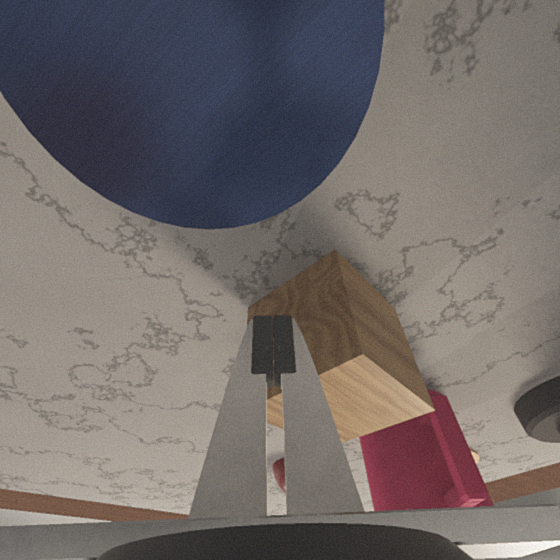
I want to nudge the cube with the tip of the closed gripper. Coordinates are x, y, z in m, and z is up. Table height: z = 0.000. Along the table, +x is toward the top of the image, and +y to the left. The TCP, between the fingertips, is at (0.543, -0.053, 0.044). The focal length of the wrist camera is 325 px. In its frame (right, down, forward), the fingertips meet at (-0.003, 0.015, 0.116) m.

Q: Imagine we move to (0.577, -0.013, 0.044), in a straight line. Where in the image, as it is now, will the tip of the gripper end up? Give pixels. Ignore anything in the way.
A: (130, 249)

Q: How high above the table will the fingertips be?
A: 0.044 m

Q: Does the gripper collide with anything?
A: No.
